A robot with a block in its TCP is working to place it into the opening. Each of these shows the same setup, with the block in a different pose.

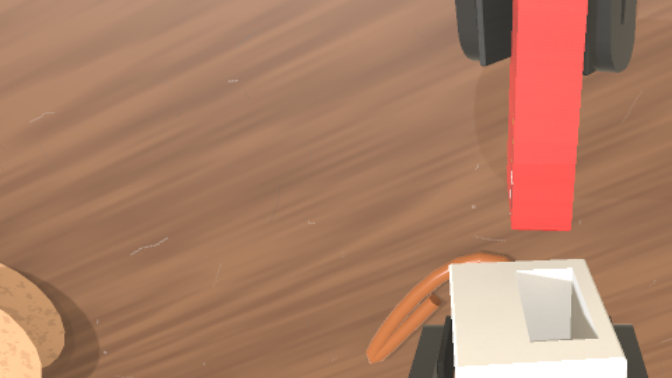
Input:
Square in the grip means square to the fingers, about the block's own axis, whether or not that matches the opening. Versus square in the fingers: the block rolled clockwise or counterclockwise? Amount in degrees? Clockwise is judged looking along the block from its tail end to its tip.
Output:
counterclockwise, 30 deg

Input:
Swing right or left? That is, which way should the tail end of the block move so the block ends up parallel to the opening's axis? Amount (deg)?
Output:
left, 2 deg

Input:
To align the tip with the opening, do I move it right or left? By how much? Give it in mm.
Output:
right, 4 mm

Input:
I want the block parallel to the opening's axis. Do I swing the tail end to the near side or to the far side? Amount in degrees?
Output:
0 deg

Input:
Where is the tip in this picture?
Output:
(536, 204)

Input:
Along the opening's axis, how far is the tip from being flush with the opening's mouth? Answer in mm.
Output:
13 mm

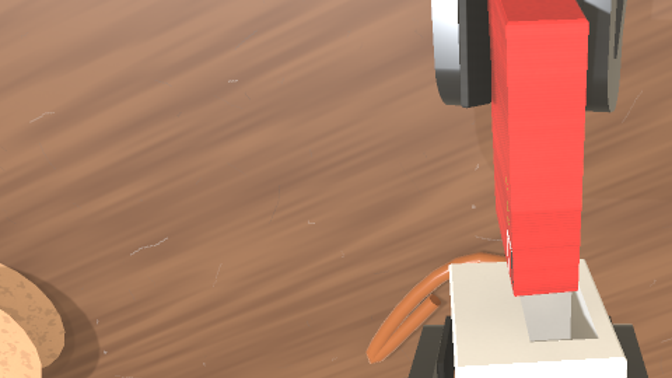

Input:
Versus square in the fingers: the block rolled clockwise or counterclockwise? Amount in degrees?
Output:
counterclockwise, 22 deg

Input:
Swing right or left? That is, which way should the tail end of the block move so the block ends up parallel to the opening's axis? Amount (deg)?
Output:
0 deg

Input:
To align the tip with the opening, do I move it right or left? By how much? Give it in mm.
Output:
right, 4 mm

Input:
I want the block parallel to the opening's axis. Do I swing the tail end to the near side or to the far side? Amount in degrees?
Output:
far side, 10 deg

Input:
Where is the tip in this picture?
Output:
(534, 249)

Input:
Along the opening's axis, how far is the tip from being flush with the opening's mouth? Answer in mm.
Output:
11 mm

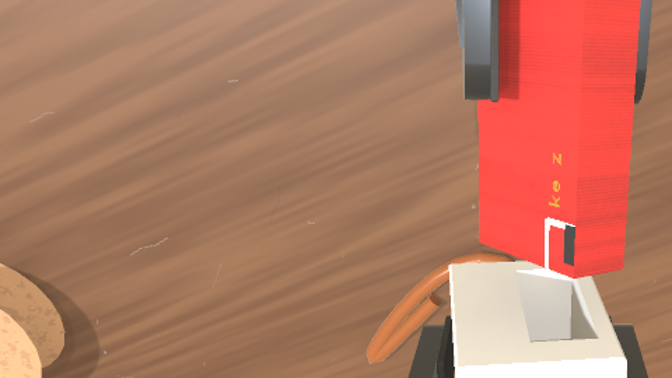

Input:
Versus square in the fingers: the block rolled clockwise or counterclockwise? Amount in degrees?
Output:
counterclockwise, 30 deg

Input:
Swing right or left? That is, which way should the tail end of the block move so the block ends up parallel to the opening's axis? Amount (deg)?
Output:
left, 1 deg

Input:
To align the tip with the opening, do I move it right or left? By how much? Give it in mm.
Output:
right, 1 mm

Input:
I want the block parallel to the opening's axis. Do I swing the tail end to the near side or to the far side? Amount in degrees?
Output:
near side, 9 deg

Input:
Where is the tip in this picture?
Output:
(547, 256)

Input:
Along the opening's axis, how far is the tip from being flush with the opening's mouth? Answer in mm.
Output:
10 mm

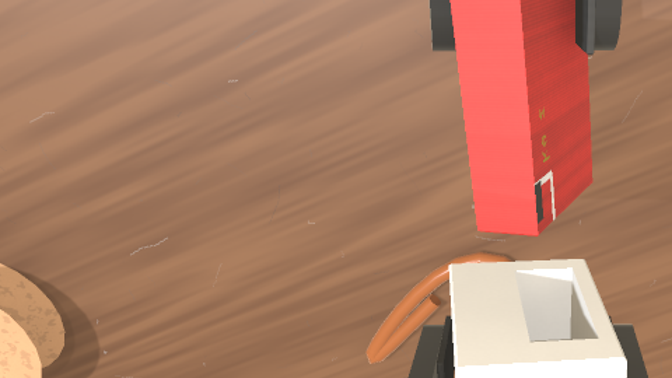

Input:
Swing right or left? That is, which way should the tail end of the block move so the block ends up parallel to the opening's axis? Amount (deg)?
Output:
right, 5 deg

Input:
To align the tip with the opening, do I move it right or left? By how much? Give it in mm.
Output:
right, 3 mm

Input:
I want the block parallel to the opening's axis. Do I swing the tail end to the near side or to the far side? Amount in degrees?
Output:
near side, 1 deg

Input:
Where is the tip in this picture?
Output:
(539, 206)

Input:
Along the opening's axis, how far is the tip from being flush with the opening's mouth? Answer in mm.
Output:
18 mm

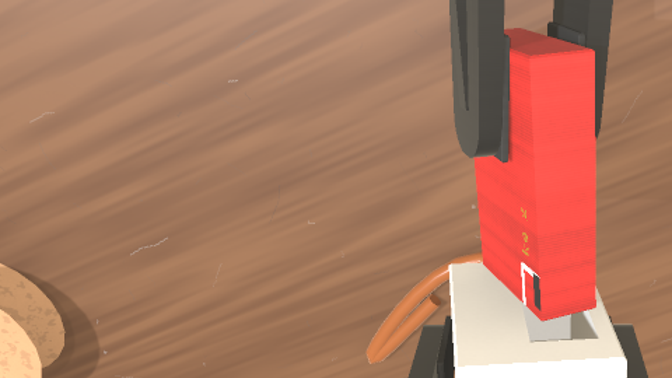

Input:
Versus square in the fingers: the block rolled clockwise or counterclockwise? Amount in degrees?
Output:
0 deg

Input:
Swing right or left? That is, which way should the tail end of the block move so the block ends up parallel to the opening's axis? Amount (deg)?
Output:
right, 3 deg

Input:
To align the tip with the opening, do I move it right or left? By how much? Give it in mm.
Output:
right, 3 mm

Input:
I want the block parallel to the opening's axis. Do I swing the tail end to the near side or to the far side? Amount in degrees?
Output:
near side, 1 deg

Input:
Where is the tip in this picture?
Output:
(536, 286)

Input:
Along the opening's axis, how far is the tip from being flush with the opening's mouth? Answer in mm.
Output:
1 mm

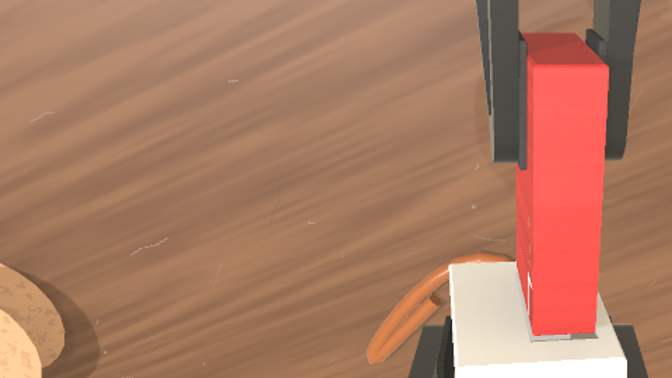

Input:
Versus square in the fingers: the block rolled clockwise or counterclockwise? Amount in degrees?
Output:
0 deg

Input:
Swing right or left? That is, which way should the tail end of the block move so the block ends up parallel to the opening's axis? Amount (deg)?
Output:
0 deg

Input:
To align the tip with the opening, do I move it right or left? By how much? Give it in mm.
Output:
0 mm

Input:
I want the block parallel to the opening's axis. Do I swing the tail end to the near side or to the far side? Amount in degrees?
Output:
0 deg

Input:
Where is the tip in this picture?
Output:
(553, 298)

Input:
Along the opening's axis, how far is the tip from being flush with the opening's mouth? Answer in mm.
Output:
1 mm

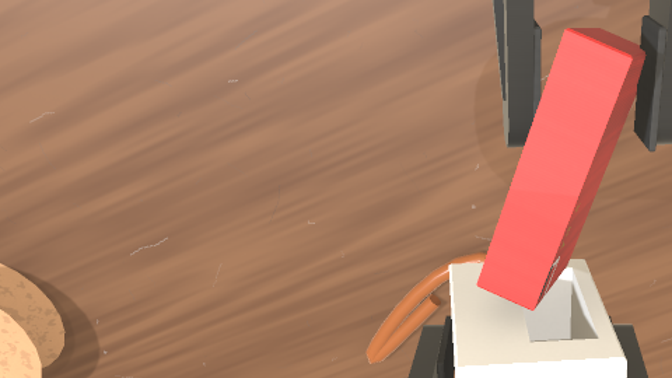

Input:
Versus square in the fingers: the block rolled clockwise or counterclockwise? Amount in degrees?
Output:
clockwise, 22 deg

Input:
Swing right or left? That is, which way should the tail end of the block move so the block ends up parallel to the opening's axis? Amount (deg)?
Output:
left, 19 deg

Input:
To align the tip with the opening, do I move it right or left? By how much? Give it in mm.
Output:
right, 6 mm

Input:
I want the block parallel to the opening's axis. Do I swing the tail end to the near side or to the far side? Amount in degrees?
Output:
near side, 3 deg

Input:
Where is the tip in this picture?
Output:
(525, 276)

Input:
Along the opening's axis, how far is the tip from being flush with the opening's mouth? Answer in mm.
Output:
4 mm
